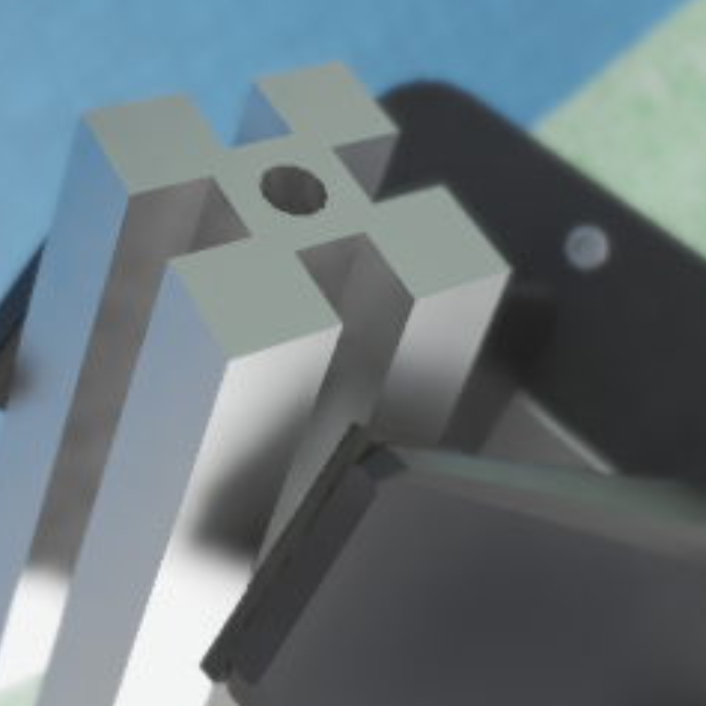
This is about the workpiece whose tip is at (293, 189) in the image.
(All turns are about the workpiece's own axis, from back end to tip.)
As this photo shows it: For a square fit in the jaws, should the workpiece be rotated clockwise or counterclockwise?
counterclockwise
